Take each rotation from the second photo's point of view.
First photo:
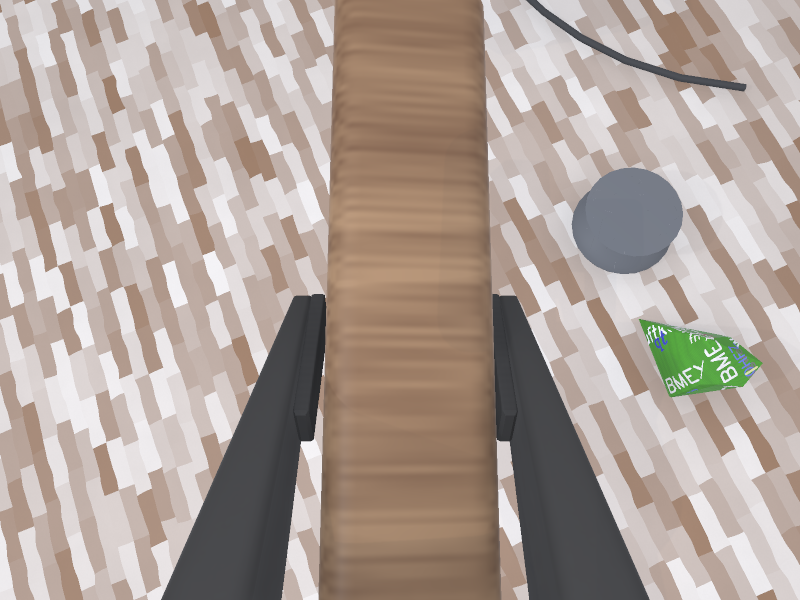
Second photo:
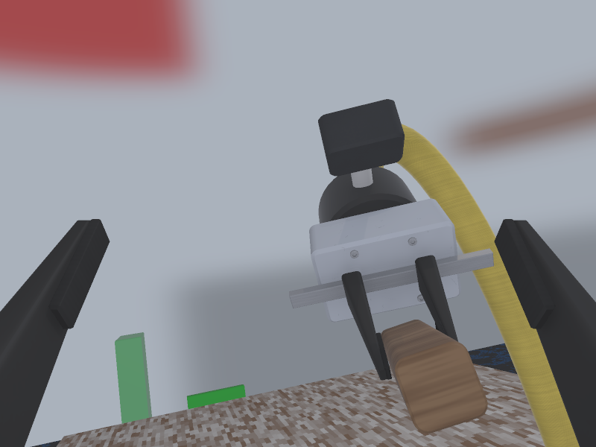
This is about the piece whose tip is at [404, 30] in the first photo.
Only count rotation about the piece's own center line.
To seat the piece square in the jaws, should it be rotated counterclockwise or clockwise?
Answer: clockwise
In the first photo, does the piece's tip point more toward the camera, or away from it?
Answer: away
